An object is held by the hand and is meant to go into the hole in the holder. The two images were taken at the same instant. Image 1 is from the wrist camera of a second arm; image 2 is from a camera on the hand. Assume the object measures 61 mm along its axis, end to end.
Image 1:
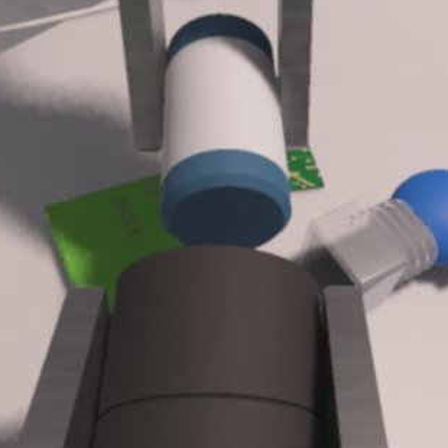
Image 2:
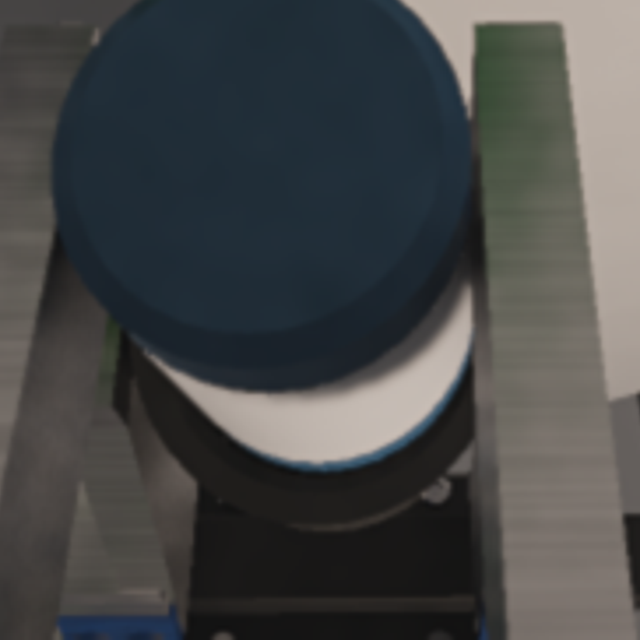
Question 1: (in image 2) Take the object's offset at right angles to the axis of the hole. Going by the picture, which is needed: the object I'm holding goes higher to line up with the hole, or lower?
higher
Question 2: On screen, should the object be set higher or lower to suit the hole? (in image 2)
higher
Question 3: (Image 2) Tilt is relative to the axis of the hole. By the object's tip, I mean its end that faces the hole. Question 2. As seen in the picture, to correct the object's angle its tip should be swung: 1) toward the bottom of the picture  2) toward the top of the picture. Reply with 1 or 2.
2
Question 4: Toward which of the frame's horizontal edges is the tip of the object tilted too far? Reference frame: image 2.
Toward the bottom edge
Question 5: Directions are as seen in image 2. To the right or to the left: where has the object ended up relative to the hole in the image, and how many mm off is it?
To the right, 1.5 mm
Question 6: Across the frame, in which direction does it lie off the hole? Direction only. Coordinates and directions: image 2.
right
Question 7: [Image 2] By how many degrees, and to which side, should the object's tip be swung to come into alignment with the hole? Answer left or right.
4 degrees, left
